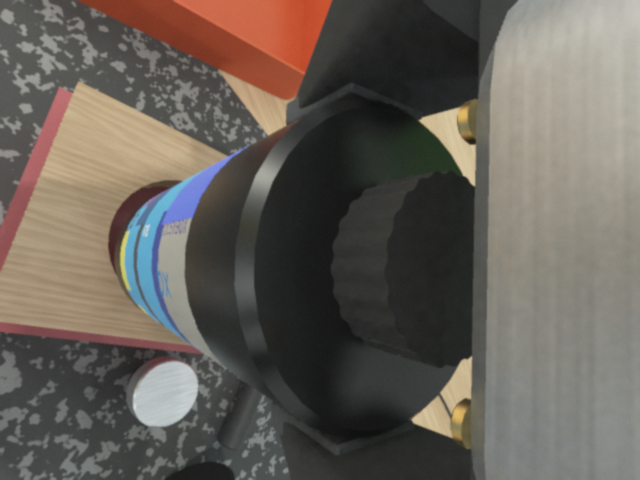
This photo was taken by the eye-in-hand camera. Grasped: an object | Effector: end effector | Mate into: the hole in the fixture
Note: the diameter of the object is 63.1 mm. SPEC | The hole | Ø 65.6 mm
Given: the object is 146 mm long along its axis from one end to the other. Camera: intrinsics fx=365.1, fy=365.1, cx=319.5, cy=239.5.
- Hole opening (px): (181, 244)
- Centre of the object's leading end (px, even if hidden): (187, 256)
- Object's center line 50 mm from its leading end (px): (227, 258)
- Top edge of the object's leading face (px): (176, 195)
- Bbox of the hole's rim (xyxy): [108, 180, 238, 309]
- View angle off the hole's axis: 22 degrees
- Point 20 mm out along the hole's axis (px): (198, 240)
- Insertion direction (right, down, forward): [-0.67, 0.09, 0.74]
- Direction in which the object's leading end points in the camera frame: [-0.59, 0.02, 0.81]
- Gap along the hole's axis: 9 mm
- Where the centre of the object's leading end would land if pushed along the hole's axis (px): (180, 257)

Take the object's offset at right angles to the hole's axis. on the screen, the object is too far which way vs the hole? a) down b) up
a

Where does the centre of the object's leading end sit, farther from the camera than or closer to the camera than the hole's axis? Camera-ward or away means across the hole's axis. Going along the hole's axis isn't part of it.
Closer

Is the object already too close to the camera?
Yes

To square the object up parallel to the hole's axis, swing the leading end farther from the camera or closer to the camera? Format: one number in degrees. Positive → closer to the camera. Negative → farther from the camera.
7

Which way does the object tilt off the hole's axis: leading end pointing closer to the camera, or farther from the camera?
Farther

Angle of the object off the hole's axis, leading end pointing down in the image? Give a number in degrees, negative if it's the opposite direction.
-3

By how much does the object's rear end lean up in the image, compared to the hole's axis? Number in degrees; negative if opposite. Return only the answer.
-3
